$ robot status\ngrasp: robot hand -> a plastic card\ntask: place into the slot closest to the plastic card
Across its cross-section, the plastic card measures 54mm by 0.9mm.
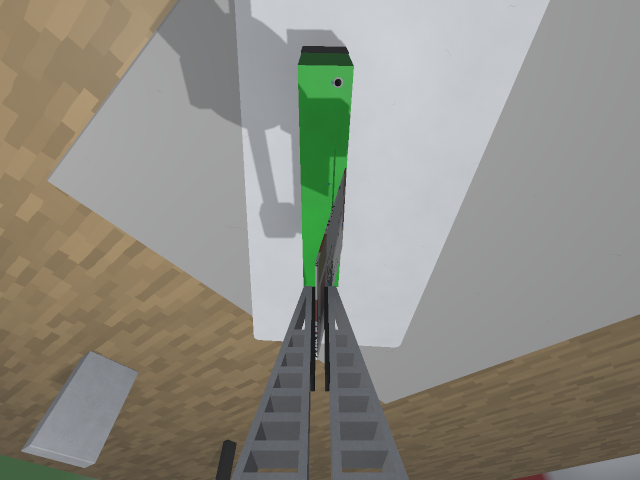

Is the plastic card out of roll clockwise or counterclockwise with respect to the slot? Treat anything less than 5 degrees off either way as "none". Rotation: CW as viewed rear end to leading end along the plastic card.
none
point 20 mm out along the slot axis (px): (334, 197)
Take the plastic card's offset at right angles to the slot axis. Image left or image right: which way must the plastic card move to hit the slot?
Image left
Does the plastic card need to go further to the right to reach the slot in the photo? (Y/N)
N
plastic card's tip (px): (343, 210)
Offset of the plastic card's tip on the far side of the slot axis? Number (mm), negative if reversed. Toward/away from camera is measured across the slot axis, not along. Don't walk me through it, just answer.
-9.9
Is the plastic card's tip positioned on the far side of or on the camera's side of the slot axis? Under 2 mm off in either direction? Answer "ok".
camera's side
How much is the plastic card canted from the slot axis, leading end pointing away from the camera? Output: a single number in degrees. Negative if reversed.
+4.9
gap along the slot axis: 52.7 mm
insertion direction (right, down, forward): [0.00, -0.62, 0.79]
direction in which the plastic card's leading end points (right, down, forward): [0.18, -0.56, 0.81]
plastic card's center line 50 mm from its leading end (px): (330, 260)
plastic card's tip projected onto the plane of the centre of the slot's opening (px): (339, 171)
